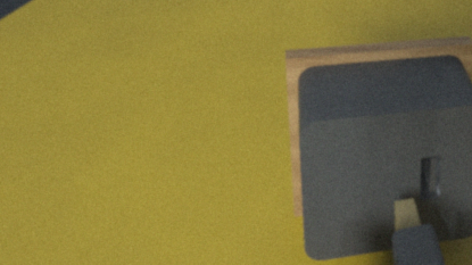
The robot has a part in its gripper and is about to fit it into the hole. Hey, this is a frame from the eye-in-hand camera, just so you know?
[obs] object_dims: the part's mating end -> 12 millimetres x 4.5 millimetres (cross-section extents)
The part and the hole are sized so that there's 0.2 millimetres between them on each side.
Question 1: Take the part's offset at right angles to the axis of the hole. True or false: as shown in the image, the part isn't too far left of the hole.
False
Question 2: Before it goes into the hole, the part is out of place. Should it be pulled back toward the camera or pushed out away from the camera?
Pulled back
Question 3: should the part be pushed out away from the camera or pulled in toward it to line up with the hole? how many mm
pulled in toward the camera, 3.8 mm
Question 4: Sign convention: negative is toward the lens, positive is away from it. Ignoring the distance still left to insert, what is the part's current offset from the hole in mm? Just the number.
3.8
